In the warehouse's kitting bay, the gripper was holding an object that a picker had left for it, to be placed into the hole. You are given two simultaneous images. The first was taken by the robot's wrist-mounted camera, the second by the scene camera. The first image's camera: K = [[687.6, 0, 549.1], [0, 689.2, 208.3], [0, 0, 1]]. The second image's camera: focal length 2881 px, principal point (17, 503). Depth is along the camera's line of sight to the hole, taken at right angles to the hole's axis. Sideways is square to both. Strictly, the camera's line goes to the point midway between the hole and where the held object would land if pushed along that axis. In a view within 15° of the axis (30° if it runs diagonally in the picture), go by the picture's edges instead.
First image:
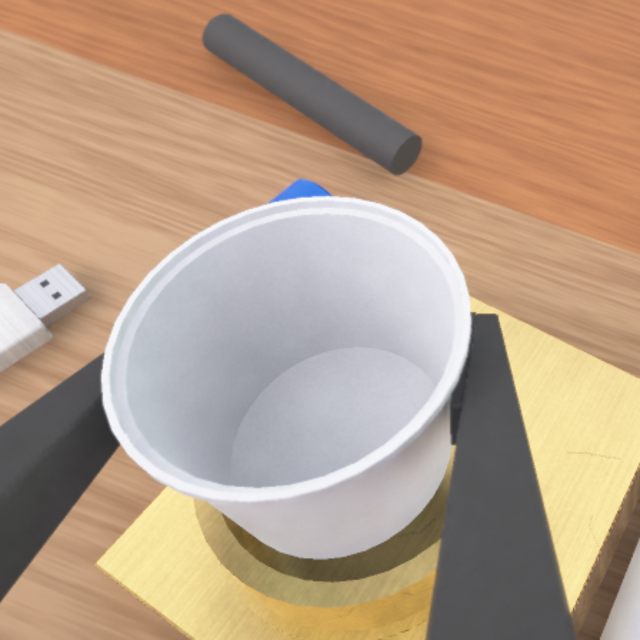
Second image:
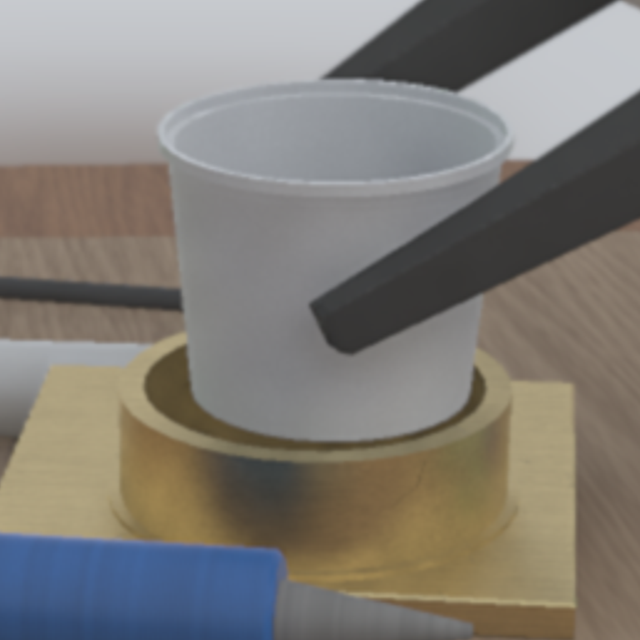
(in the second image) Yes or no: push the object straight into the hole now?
Yes. It's lined up and straight, so slide it straight in.
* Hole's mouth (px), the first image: (357, 433)
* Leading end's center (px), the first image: (342, 441)
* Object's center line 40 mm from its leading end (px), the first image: (300, 335)
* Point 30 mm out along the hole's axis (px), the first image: (330, 358)
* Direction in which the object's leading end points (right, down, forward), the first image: [-0.05, 0.68, 0.73]
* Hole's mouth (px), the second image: (313, 383)
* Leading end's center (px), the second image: (330, 386)
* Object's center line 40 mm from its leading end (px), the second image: (334, 152)
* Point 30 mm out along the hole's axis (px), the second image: (316, 209)
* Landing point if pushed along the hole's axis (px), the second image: (330, 387)
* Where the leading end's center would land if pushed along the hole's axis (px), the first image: (343, 441)
